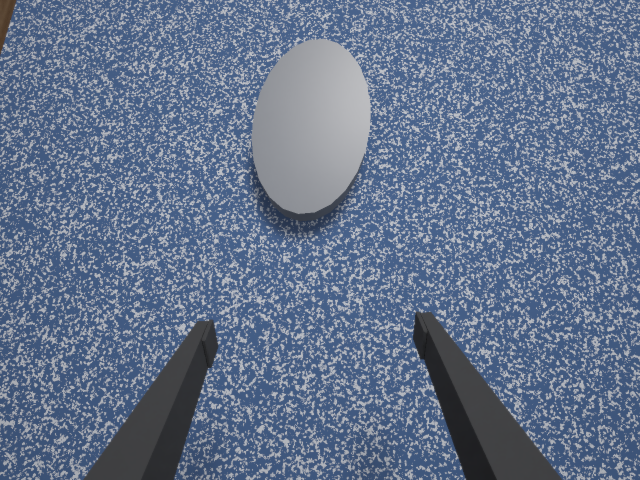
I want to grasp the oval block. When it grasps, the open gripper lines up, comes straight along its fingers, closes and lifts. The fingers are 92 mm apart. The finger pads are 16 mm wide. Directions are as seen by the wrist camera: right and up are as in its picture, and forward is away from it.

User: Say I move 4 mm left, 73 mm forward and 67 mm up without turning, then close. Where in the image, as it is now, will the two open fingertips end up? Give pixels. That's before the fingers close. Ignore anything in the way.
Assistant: (240, 203) and (379, 198)

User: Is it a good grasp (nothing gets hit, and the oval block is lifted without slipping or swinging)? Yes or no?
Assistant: No

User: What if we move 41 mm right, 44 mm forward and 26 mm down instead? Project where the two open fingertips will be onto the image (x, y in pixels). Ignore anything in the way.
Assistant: (307, 358) and (465, 351)

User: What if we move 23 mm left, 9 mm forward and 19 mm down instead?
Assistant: (174, 366) and (362, 359)

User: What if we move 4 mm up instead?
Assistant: (216, 323) and (413, 315)

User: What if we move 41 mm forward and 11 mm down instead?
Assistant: (236, 334) and (395, 328)

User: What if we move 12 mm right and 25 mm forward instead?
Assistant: (252, 320) and (424, 314)

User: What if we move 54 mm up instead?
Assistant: (216, 216) and (413, 208)

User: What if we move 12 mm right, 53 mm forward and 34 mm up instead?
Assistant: (260, 255) and (411, 249)
